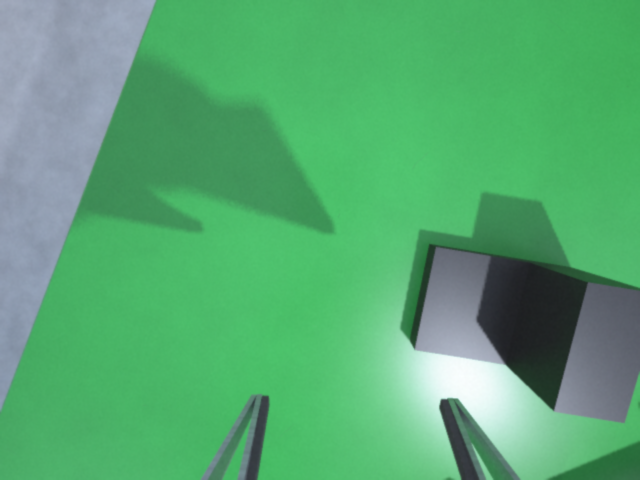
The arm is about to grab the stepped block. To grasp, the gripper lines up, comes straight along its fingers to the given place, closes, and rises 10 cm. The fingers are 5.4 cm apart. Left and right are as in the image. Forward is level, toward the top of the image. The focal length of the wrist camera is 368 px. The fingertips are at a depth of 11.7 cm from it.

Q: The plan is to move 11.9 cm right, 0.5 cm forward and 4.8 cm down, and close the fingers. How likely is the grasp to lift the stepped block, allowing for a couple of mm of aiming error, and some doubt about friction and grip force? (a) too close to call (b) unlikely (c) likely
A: b

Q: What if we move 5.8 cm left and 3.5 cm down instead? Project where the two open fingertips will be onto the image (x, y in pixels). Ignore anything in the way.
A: (142, 351) and (272, 353)

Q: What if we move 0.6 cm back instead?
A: (269, 417) and (438, 420)

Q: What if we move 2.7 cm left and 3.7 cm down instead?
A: (219, 349) and (347, 351)

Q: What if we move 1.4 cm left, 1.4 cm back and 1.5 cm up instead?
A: (213, 473) and (403, 477)

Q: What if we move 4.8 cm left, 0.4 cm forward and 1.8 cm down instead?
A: (146, 360) and (292, 362)

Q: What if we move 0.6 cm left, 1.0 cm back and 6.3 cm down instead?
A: (277, 346) and (386, 348)

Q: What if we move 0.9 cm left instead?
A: (241, 398) and (411, 402)
